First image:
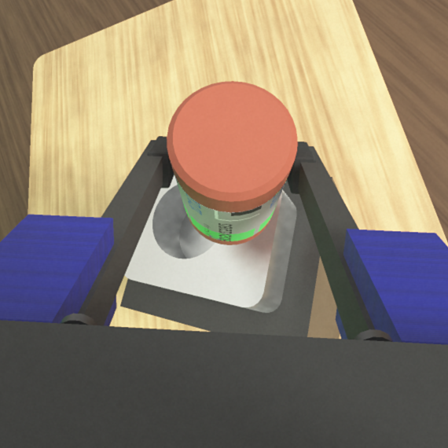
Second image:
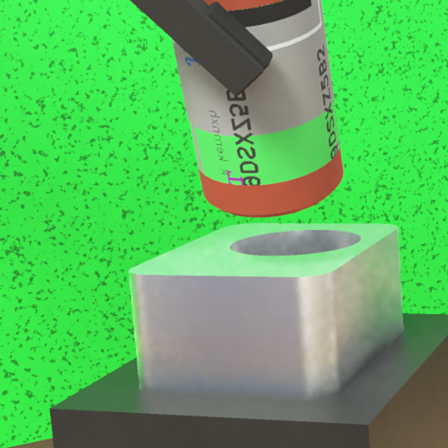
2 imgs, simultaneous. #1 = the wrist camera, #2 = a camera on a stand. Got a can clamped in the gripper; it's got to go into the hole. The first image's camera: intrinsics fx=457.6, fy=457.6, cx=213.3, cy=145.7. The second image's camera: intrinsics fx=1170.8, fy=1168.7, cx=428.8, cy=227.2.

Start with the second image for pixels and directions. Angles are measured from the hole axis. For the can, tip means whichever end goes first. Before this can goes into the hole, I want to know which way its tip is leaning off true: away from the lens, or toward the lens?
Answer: Away from the lens
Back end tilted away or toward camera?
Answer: toward
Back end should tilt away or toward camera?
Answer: away
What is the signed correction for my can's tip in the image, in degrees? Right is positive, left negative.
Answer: -5°
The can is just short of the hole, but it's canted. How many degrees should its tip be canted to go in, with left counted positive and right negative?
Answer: +5°
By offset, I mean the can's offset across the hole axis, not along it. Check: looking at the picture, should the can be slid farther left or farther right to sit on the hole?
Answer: Farther right
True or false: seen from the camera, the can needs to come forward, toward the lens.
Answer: False
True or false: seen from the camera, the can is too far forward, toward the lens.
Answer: True
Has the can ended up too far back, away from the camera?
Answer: No
